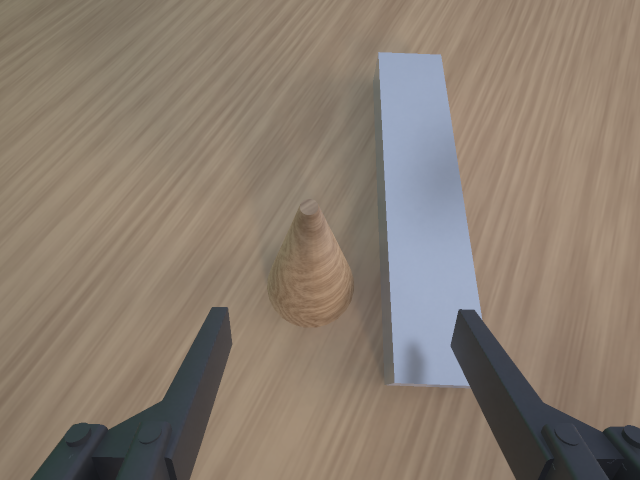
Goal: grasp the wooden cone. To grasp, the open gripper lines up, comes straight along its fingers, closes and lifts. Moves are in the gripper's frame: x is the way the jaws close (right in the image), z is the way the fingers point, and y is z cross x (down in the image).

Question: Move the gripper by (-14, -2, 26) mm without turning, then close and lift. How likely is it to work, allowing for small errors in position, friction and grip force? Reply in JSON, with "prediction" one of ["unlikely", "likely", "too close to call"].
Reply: {"prediction": "too close to call"}
